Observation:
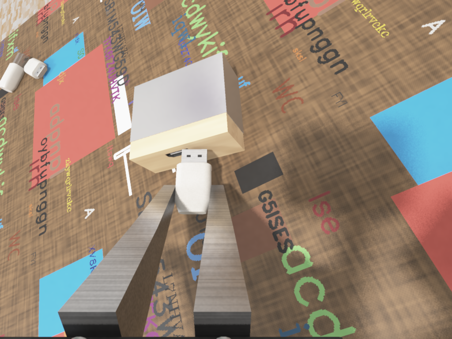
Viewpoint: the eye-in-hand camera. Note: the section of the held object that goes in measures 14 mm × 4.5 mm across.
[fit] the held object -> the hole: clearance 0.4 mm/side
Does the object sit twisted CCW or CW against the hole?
It sits twisted 24° CW.

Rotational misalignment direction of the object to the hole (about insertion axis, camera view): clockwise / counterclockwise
clockwise

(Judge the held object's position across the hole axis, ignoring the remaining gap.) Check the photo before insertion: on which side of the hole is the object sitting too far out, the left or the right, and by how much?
The right, 9 mm

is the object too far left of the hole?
no

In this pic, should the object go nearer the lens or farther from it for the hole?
Farther

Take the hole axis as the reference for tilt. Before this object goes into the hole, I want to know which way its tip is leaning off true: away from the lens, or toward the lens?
Toward the lens

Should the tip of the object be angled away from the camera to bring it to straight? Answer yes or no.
yes

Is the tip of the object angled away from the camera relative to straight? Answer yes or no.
no

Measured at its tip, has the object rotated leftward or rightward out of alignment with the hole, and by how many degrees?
Rightward, 3°

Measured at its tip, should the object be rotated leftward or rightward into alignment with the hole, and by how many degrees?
Leftward, 3°

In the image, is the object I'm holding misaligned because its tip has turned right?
Yes
